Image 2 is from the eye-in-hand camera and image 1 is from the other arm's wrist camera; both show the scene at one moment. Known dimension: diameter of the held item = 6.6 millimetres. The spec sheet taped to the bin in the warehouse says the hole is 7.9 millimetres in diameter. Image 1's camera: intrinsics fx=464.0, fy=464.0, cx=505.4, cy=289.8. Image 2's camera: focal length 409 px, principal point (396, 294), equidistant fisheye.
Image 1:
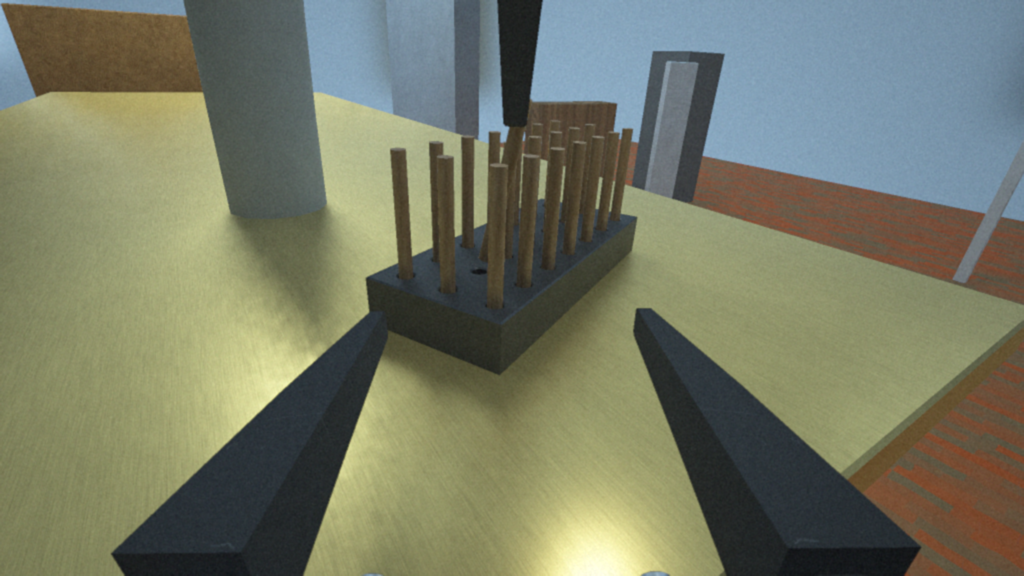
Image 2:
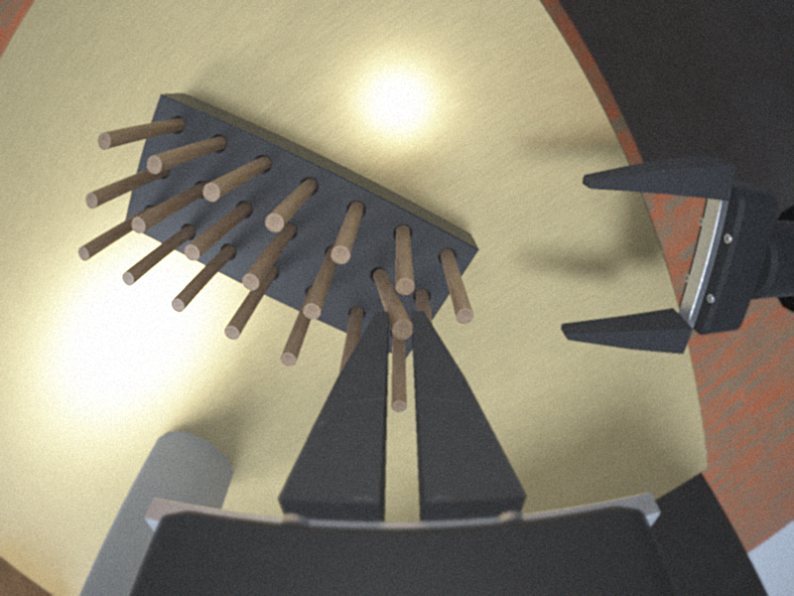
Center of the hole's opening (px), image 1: (479, 270)
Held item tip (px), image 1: (485, 258)
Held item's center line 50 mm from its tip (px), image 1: (509, 158)
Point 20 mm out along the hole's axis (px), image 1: (479, 231)
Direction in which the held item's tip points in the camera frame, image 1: [-0.23, 0.80, 0.55]
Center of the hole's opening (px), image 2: (378, 275)
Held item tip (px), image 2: (380, 275)
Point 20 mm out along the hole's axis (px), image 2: (377, 293)
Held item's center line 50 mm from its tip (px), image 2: (392, 306)
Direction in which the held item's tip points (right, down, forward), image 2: [-0.13, -0.26, 0.96]
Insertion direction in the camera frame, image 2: [0.00, -0.45, 0.89]
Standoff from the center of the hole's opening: 0.7 cm
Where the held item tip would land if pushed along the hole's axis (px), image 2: (380, 270)
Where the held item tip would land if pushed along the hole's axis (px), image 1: (485, 271)
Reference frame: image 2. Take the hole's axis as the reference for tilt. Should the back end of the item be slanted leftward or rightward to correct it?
It should be slanted leftward.
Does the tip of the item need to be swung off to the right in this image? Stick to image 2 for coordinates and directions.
Yes.
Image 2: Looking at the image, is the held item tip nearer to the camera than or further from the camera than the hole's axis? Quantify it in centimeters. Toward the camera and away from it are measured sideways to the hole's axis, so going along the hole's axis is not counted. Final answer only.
Nearer, 0.3 cm
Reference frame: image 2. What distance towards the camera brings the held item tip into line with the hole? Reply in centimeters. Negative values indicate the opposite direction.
-0.3
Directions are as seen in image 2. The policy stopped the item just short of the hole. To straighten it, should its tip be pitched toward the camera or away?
Its tip should be pitched toward the camera.
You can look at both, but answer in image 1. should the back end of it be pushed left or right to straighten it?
left
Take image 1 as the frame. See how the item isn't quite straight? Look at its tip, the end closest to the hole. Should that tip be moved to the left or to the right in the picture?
Right
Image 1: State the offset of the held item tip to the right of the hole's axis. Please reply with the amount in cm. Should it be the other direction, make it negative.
+0.3
